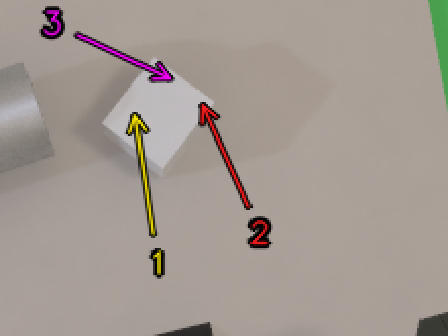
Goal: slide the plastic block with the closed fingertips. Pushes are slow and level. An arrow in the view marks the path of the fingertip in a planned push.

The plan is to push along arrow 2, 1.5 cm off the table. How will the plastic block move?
It slides, and turns counterclockwise by about 25° (seen from above).
